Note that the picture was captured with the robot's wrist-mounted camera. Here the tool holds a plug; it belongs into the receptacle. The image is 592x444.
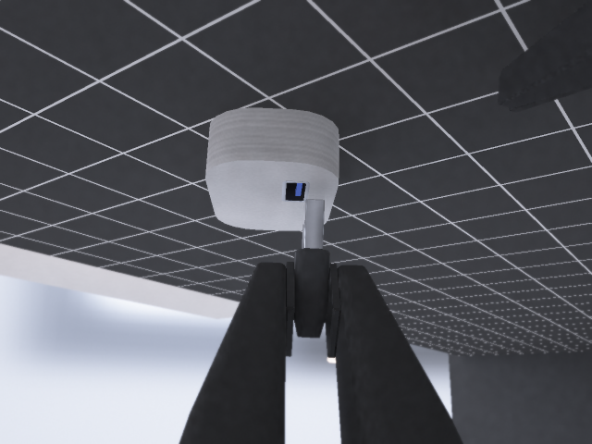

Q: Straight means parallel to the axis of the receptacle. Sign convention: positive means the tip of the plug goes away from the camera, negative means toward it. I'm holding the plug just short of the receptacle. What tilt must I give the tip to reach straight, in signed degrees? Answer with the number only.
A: 10.9

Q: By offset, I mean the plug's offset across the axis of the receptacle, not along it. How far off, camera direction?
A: 2.5 mm too close to the camera.

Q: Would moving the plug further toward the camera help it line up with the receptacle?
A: No

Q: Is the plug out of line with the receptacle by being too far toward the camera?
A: Yes

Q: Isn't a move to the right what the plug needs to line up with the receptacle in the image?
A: No

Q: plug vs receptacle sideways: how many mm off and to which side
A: 4.7 mm, right

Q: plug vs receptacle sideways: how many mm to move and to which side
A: 4.7 mm, left
